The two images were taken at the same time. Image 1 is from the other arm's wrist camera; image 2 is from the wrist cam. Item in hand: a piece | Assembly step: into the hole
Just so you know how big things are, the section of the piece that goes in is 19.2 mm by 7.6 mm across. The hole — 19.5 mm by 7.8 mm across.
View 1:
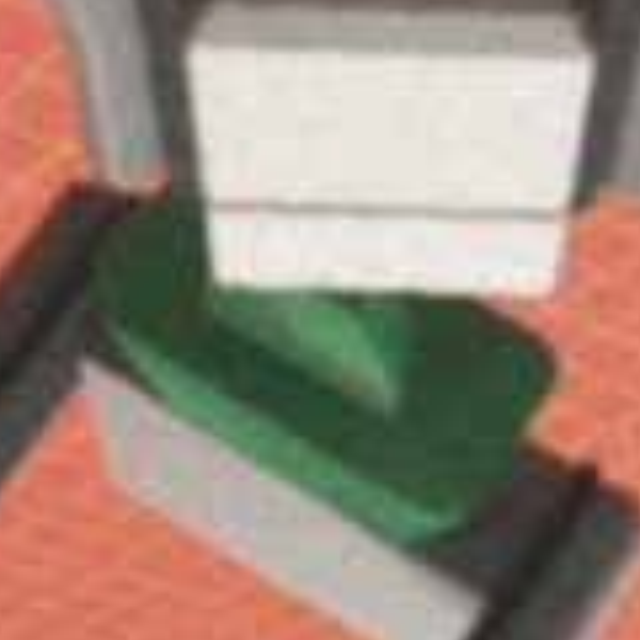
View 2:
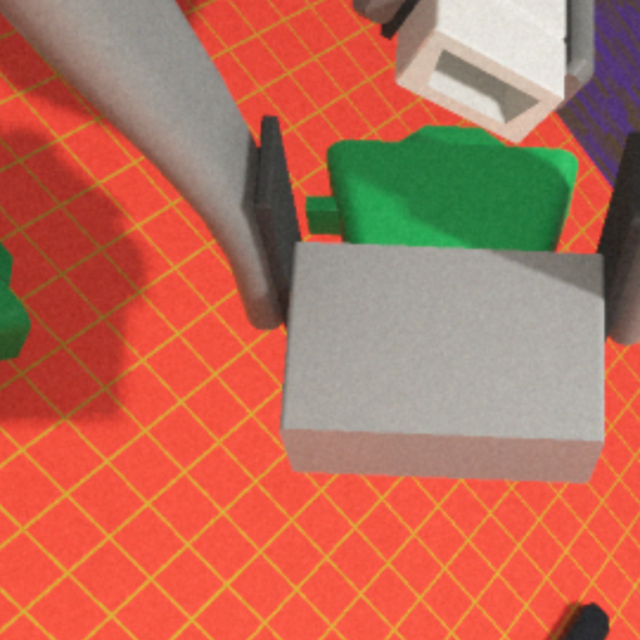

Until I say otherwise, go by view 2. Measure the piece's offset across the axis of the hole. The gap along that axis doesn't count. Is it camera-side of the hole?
Yes.

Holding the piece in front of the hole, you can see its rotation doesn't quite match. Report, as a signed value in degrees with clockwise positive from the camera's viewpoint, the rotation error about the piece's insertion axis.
-31 degrees

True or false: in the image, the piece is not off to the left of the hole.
False
